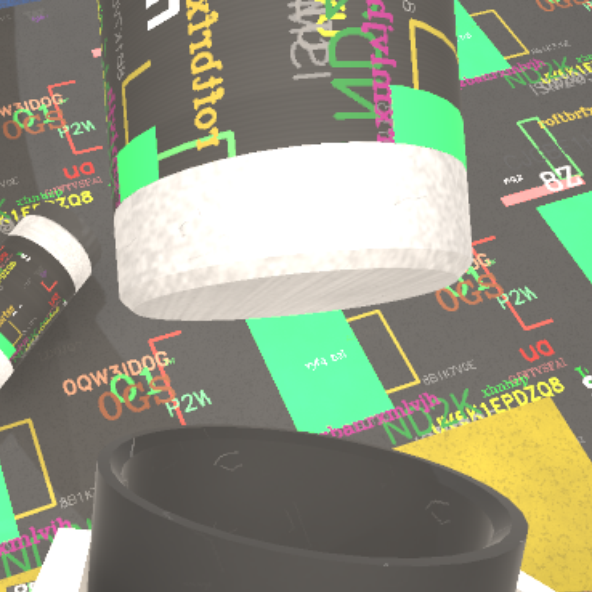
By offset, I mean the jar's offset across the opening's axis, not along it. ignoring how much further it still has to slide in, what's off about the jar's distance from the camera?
it's too far
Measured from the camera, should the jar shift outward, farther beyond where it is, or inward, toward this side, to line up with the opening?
Inward
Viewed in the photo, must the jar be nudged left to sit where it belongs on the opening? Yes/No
No
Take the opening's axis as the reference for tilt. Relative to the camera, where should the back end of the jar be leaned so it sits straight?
Toward the camera
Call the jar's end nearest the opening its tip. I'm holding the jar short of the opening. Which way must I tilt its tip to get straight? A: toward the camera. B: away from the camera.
B
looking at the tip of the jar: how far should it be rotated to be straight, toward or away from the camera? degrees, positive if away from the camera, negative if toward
+8°
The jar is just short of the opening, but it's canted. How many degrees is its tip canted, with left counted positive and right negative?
-11°
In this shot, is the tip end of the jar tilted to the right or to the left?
It's tilted to the right.
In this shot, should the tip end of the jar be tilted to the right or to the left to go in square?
It should be tilted to the left.
